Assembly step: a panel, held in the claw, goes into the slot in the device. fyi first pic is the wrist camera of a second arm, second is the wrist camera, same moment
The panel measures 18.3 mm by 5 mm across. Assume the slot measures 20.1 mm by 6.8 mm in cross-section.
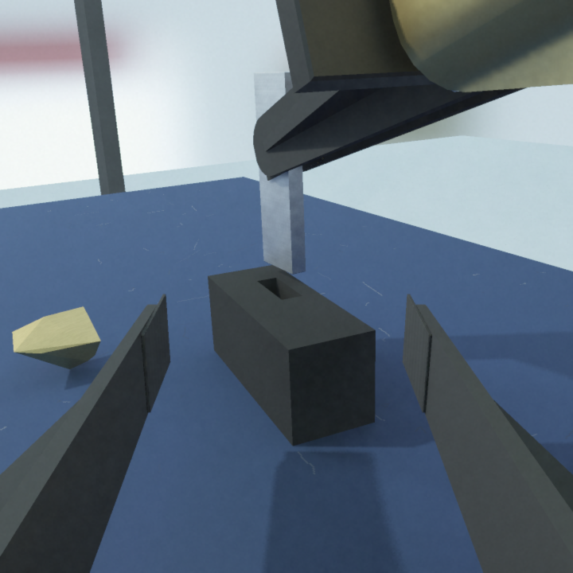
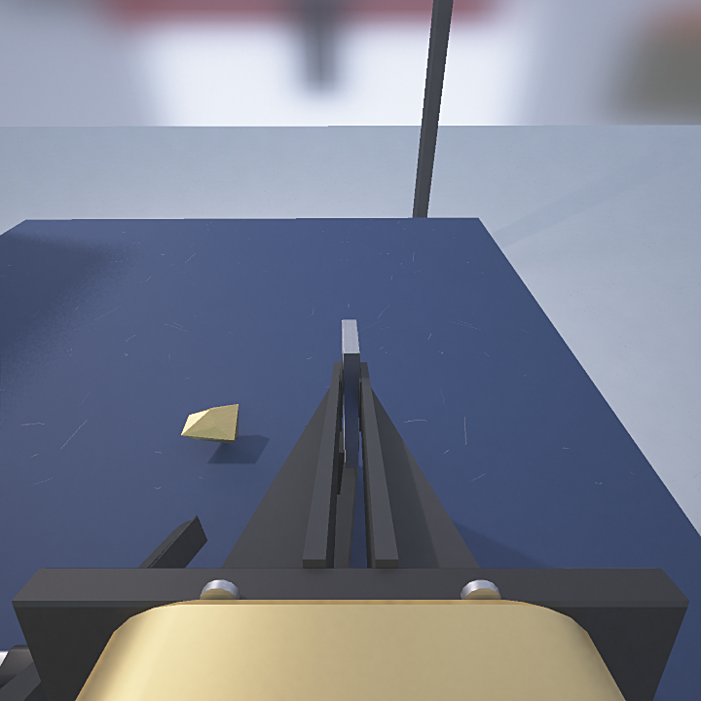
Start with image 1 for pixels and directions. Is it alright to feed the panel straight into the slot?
No. Twist the panel 7 degrees clockwise, as seen from its back end. Move the panel 2 mm left and 10 mm closer to the camera. Then slide it straight in.
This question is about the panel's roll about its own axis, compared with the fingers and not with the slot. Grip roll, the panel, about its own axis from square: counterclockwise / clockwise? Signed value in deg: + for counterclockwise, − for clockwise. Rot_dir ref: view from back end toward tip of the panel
3
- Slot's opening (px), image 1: (278,288)
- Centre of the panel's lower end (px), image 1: (284,266)
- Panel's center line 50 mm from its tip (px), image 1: (277,108)
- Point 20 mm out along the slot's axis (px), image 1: (275,226)
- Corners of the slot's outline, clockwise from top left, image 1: (257,281), (276,277), (302,295), (281,299)
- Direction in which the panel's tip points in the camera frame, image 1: [0.04, 0.94, 0.33]
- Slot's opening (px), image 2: (334,472)
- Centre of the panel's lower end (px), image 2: (350,449)
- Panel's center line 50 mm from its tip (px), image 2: (350,359)
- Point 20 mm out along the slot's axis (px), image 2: (332,441)
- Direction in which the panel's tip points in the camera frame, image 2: [0.00, 0.78, 0.63]
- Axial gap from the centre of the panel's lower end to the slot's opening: 4 mm
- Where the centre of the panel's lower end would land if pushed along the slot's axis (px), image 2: (350,455)
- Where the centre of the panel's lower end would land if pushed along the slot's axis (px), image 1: (284,277)
